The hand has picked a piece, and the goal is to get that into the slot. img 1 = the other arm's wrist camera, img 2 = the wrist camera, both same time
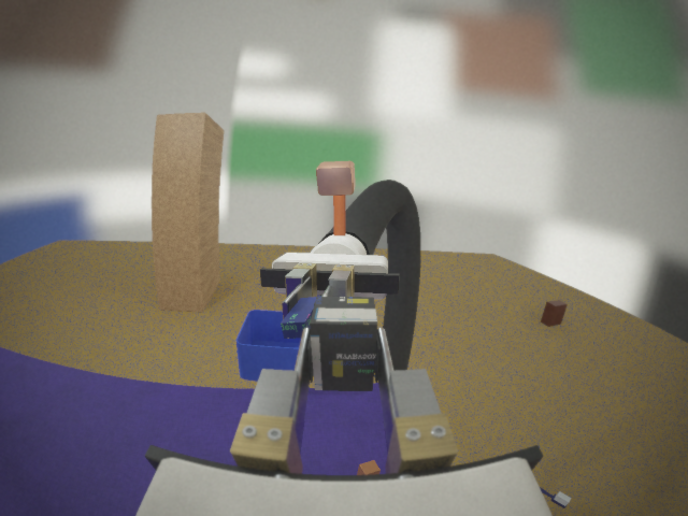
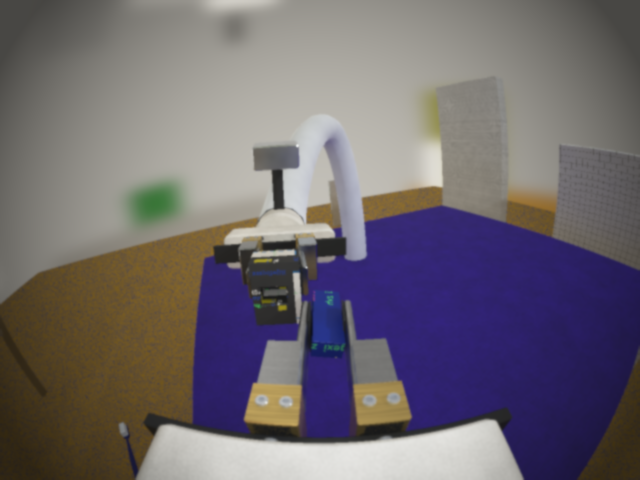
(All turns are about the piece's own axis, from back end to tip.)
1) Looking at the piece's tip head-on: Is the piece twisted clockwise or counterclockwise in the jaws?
counterclockwise
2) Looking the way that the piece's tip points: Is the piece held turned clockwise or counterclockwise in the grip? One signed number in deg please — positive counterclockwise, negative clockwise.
-8
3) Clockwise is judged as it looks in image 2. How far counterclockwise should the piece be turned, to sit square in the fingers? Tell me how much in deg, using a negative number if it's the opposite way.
8
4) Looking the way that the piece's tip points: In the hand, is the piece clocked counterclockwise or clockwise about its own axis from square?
clockwise
